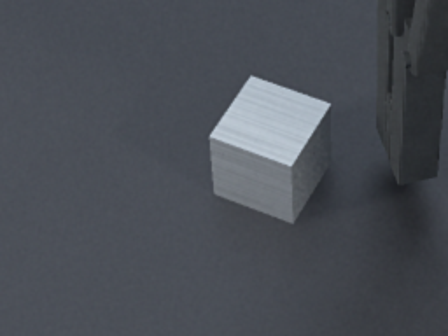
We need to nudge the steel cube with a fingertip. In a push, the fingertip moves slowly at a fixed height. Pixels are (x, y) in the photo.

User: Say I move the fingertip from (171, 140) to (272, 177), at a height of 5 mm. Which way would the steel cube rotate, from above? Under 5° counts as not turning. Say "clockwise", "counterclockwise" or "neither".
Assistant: counterclockwise
